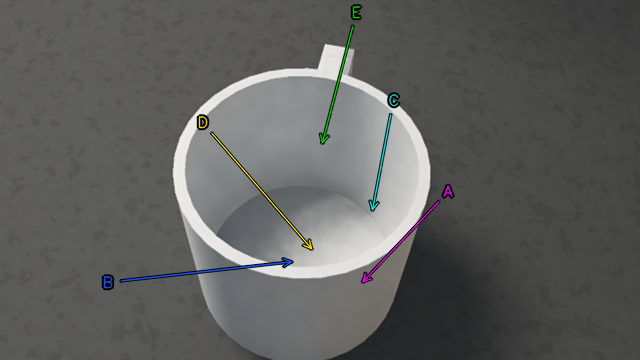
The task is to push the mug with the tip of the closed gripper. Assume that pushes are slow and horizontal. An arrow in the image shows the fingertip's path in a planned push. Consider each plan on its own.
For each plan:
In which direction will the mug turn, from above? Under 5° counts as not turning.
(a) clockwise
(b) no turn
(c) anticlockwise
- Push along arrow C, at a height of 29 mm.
a
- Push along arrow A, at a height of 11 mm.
a
